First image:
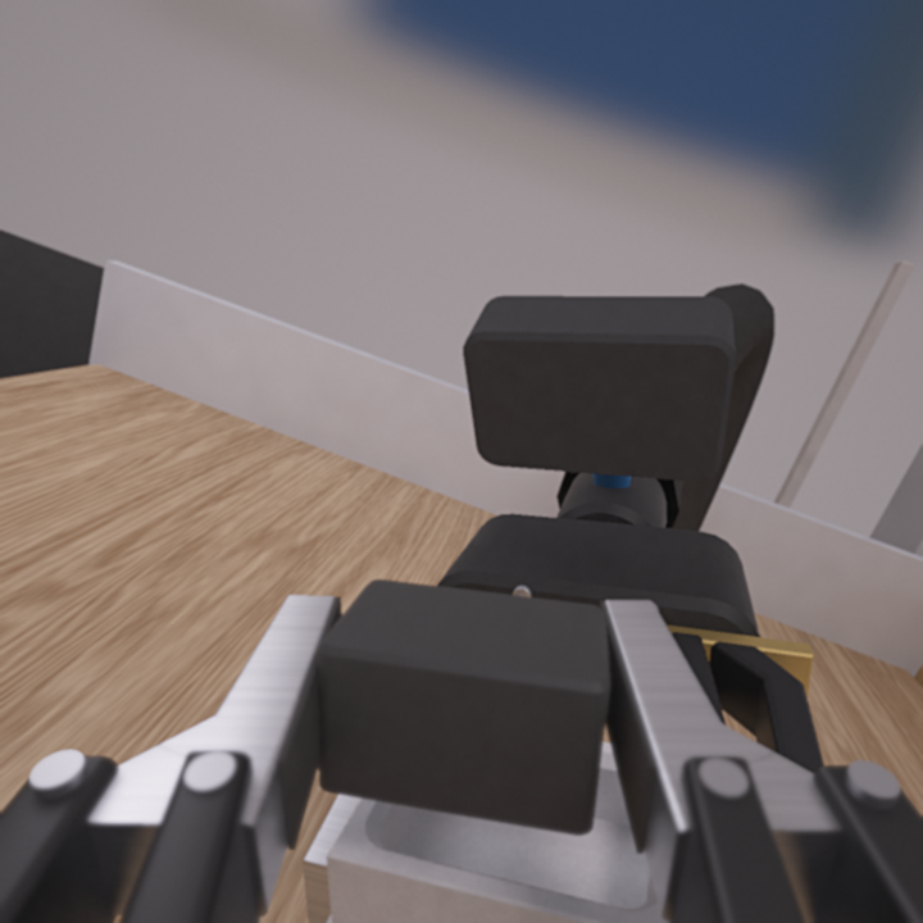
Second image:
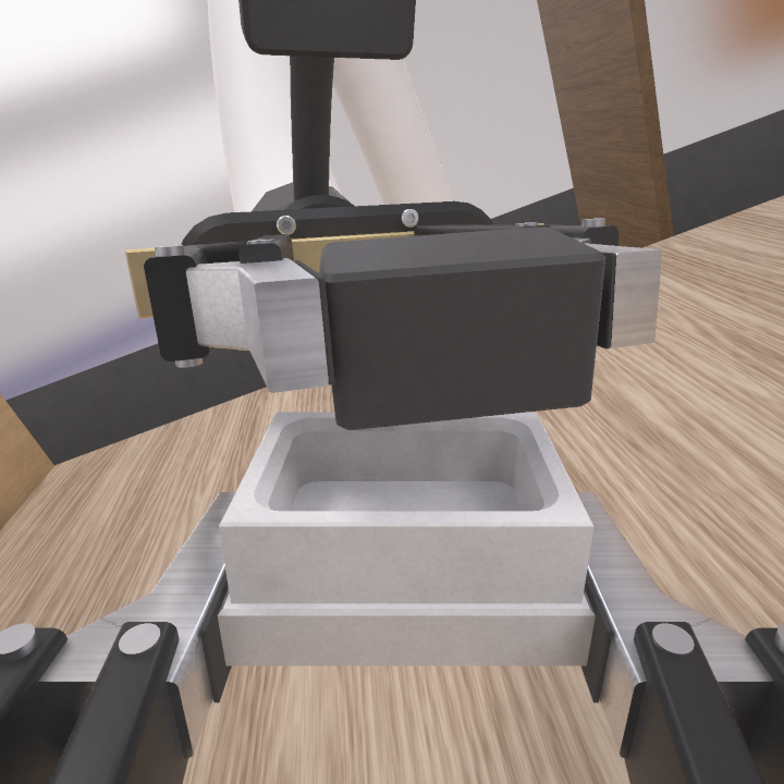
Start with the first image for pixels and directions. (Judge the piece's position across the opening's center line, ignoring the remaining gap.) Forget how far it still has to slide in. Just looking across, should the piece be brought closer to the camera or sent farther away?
farther away
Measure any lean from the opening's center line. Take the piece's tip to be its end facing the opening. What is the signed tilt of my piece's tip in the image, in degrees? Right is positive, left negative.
-3°
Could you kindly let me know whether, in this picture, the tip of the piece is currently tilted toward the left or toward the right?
The tip is tilted toward the left.
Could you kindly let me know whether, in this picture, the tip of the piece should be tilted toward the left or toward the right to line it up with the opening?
The tip should be tilted toward the right.
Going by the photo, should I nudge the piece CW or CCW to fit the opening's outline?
Nudge it 7° CW.
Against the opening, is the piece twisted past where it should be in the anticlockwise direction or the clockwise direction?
anticlockwise
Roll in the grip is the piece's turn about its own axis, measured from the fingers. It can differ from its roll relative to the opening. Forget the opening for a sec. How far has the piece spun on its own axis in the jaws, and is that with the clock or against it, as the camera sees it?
9 degrees with the clock
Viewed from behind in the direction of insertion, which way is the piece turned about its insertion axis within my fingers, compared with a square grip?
Clockwise
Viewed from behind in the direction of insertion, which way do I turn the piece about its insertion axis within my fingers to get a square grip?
Anticlockwise
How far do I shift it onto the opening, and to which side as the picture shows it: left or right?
8.5 mm to the right
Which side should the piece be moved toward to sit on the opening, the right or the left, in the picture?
right
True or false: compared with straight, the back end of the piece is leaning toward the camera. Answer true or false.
false
